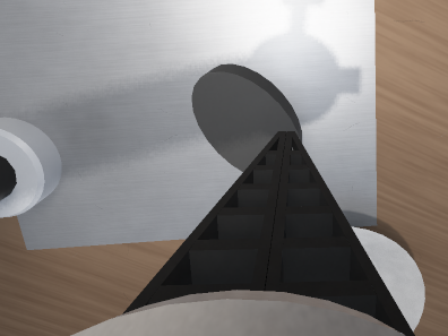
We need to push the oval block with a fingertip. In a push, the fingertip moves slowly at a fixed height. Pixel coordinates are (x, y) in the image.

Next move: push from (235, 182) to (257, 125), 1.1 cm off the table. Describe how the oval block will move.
It slides, and turns counterclockwise by about 20° (seen from above).
